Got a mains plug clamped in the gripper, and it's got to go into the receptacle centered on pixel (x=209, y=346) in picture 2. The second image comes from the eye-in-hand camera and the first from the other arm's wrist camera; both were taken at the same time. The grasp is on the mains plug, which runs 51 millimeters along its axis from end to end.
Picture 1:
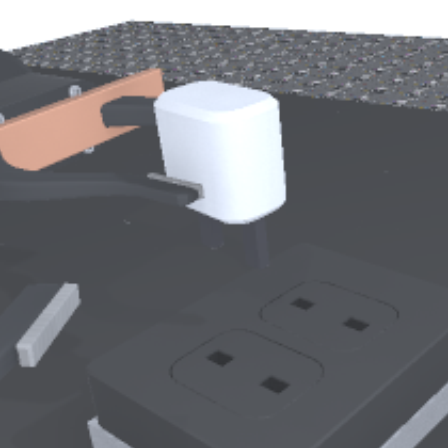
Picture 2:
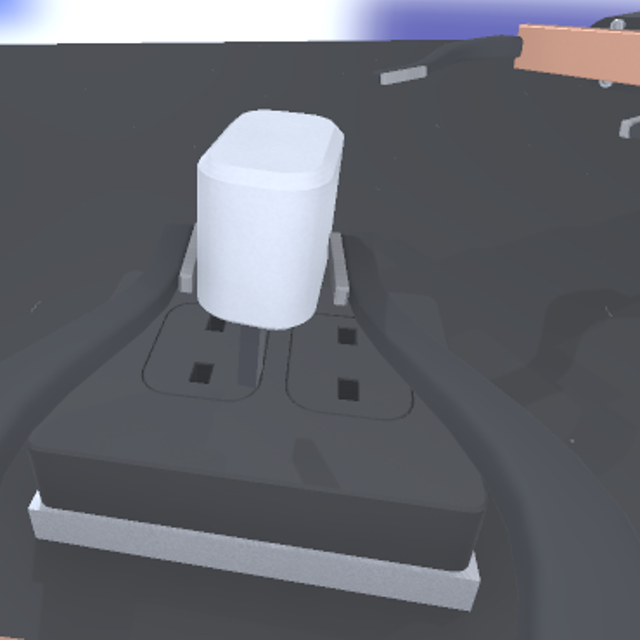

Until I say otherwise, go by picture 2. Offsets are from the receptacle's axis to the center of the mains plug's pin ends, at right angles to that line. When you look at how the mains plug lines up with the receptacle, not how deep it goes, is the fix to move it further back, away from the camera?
Yes
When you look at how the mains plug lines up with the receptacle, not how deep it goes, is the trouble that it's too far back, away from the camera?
No
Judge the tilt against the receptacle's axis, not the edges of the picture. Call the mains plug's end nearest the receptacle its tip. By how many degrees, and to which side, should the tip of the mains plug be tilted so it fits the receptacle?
3° to the right
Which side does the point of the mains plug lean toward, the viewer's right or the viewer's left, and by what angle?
The viewer's left, 3°
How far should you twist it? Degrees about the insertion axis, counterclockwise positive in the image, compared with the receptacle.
+6
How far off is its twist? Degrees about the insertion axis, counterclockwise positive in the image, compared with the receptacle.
-6
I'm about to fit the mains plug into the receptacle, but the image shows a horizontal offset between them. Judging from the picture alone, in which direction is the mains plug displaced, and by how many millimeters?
Right, 13.3 mm.
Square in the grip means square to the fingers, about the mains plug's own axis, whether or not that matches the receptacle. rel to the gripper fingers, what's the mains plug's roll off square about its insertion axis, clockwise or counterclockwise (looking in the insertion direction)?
clockwise
